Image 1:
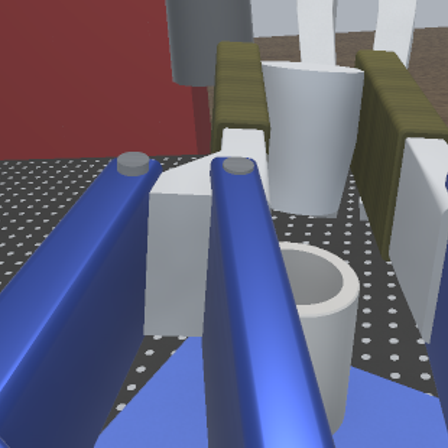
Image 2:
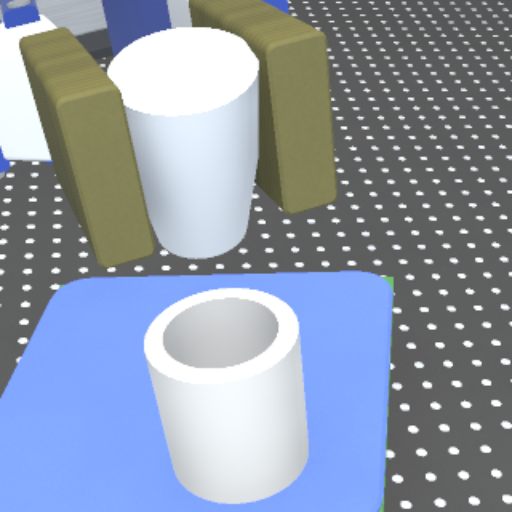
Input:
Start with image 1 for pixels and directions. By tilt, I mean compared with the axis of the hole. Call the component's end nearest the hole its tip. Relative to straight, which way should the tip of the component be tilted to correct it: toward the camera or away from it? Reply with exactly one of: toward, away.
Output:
away
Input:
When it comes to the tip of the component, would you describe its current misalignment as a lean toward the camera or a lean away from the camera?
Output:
Toward
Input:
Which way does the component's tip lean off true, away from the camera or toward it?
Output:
Toward
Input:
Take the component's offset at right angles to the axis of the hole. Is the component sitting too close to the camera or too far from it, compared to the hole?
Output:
Too close
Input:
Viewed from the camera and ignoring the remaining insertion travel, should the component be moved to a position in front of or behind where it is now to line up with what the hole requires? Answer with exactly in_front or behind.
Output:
behind
